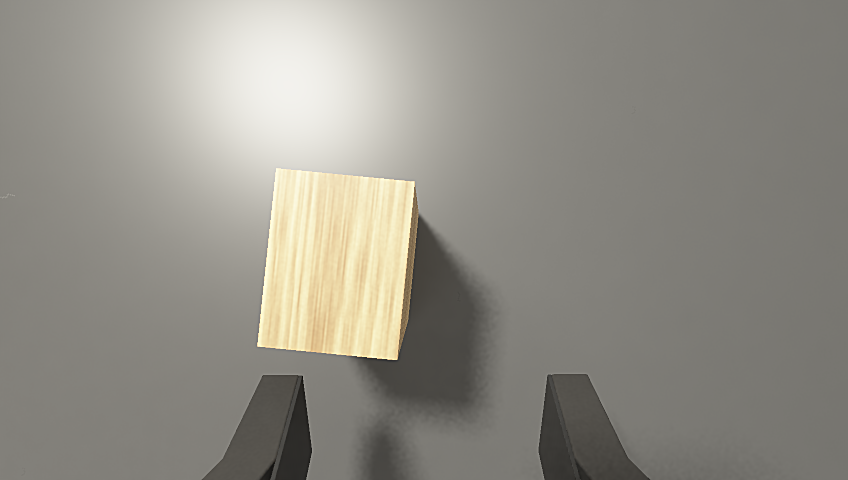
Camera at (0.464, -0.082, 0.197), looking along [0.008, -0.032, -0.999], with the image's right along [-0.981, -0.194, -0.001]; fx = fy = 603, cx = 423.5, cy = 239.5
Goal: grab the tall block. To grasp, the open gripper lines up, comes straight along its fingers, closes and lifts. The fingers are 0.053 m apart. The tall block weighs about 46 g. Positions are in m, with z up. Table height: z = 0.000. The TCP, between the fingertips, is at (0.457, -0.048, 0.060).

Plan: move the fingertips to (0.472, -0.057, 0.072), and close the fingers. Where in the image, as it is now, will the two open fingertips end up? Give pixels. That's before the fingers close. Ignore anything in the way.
(234, 368) and (492, 368)

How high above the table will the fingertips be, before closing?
0.072 m

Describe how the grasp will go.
It's held firmly, and lifts cleanly.

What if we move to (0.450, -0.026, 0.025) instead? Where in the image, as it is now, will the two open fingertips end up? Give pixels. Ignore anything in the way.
(340, 464) and (528, 464)

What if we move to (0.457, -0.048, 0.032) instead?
(327, 388) and (522, 388)
